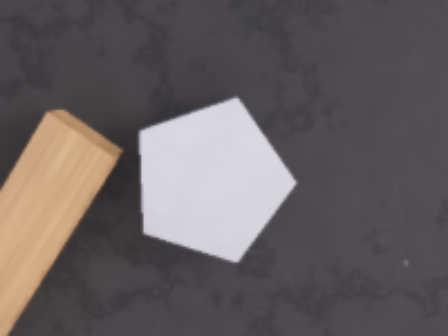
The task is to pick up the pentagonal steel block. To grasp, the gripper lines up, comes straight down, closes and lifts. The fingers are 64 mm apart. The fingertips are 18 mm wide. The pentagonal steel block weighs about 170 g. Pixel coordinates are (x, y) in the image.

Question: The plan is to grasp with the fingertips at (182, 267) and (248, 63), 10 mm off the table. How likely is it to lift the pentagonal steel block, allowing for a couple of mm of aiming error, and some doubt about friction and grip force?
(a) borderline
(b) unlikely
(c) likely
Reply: c
